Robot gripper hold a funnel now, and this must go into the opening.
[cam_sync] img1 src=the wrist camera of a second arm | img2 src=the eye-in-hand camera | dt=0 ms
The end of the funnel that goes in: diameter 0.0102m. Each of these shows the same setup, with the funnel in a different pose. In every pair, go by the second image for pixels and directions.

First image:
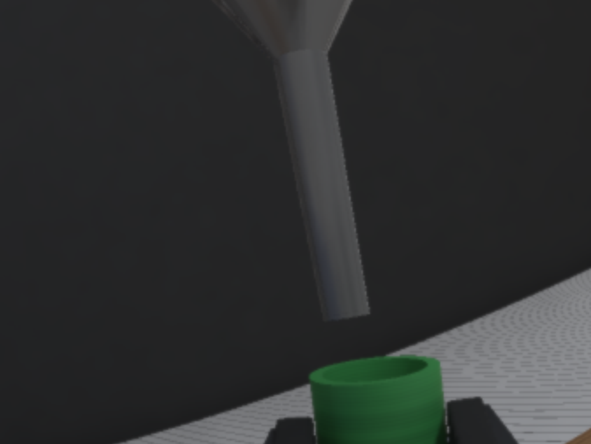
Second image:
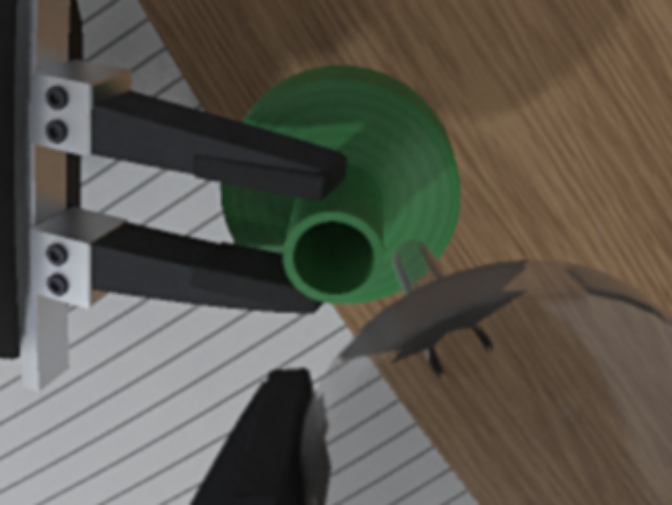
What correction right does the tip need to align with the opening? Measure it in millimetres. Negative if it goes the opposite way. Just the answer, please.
-15.9

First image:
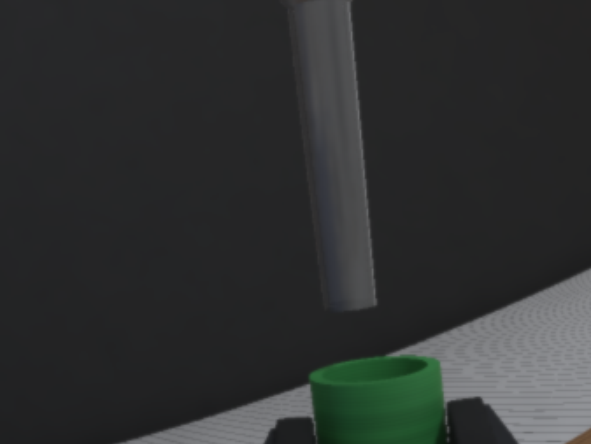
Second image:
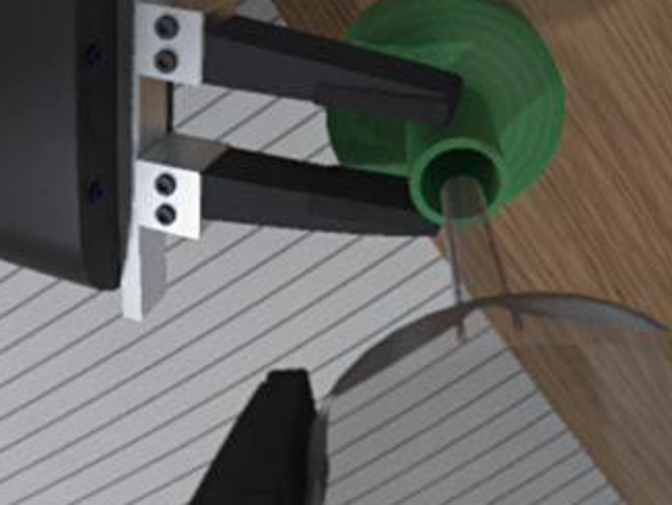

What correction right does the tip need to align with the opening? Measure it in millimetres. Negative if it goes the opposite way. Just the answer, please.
0.1

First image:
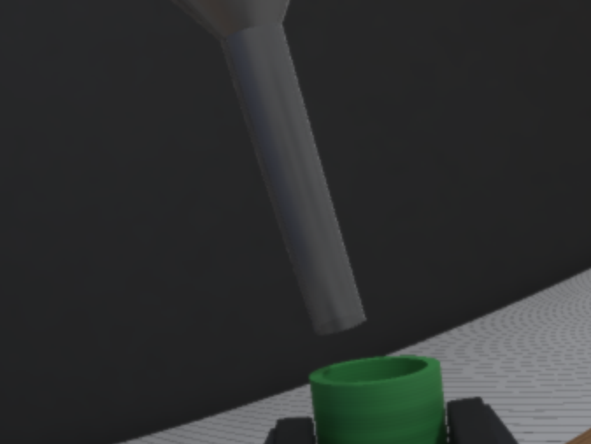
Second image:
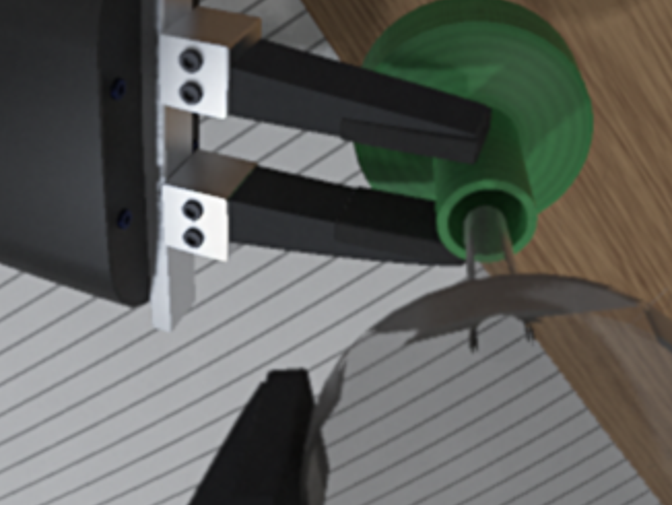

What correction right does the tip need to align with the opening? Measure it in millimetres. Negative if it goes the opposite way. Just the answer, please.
0.6

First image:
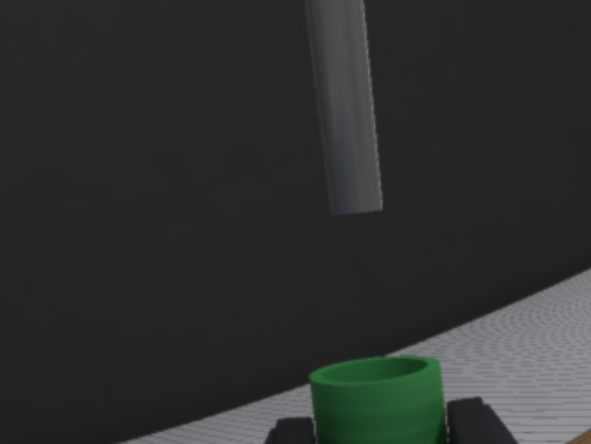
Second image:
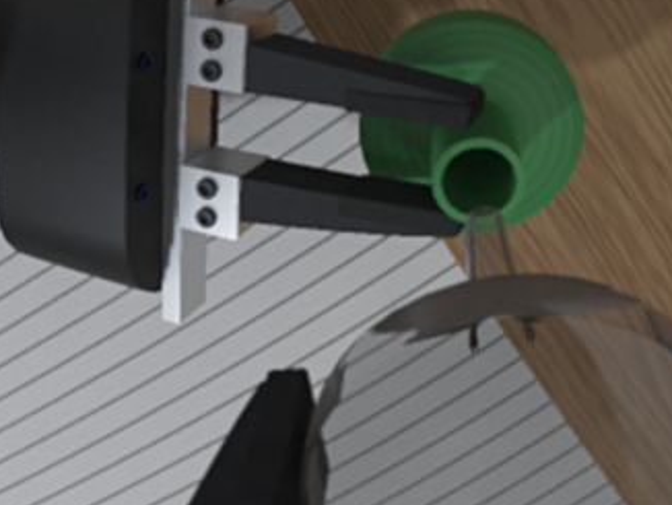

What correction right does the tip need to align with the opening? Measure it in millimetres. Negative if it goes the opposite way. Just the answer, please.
0.0

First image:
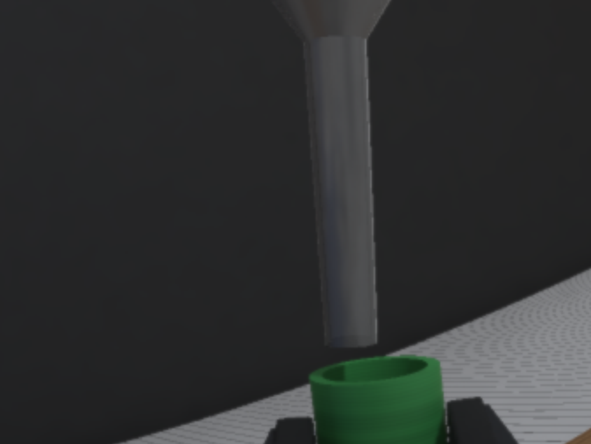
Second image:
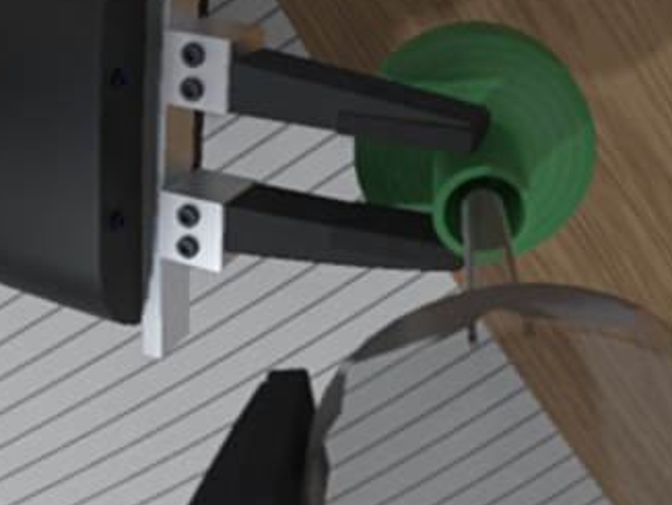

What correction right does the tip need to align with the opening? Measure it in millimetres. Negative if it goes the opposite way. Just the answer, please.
0.2

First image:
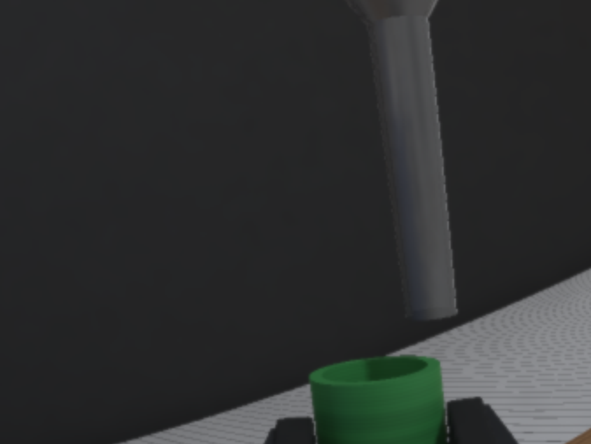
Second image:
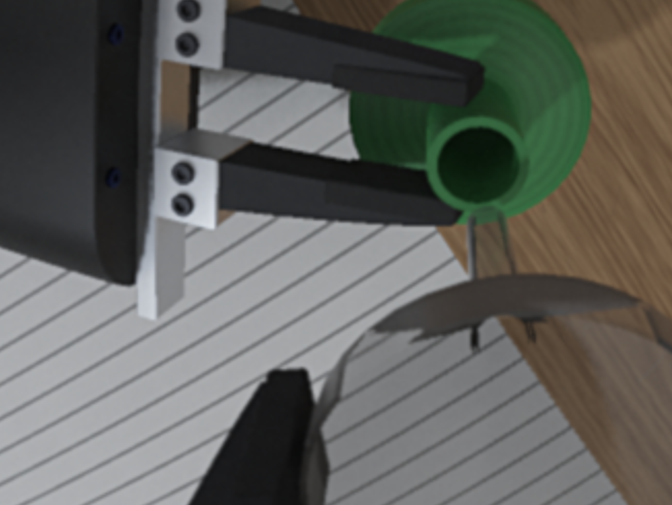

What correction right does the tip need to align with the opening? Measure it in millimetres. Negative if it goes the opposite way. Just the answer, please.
-0.1
